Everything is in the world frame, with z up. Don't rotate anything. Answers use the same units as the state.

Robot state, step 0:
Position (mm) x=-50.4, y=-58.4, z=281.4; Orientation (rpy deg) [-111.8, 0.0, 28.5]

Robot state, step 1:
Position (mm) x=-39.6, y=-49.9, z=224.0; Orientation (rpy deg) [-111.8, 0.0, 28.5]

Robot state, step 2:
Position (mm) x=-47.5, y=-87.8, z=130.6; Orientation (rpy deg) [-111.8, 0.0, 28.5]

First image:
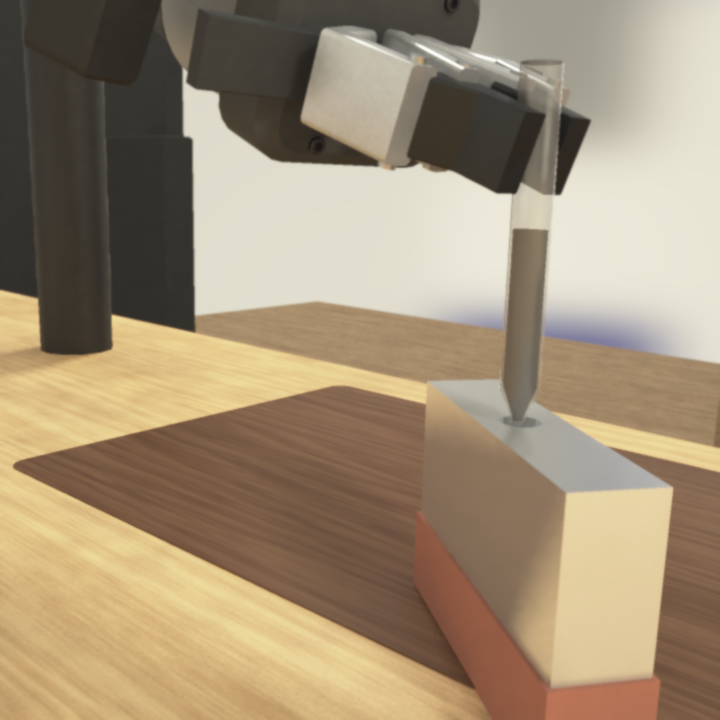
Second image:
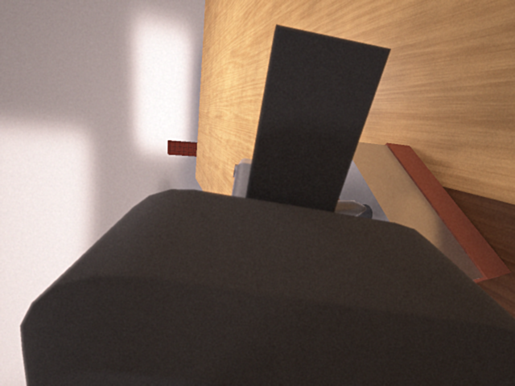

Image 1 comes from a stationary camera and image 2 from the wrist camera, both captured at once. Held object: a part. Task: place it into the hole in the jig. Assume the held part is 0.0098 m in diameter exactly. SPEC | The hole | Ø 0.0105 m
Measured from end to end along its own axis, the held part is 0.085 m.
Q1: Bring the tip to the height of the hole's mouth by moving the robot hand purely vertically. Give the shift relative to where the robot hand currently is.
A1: x=0.0, y=0.0, z=-0.1

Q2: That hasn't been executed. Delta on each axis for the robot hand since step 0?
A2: x=2.9, y=-29.4, z=-150.8
